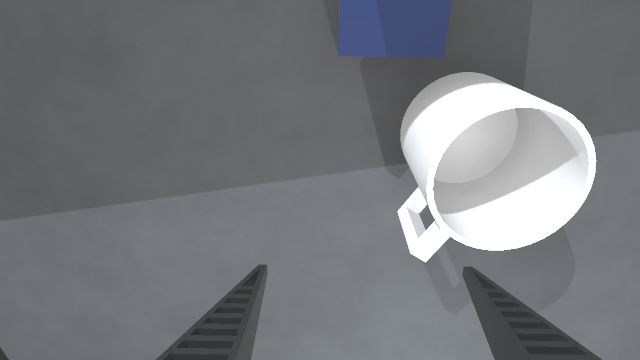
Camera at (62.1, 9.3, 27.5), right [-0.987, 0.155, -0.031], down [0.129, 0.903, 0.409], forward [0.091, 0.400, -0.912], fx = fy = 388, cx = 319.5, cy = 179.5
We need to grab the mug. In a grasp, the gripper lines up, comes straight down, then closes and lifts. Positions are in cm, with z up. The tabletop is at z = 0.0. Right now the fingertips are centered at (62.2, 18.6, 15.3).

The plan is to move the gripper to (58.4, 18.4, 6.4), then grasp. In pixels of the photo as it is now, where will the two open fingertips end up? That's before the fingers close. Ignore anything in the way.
(353, 165) and (483, 165)

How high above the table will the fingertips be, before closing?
6.4 cm

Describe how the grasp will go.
It's held firmly, and lifts cleanly.

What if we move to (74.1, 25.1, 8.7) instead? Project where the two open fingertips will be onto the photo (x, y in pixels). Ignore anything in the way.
(123, 307) and (240, 309)

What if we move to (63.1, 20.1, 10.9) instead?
(270, 240) and (419, 242)
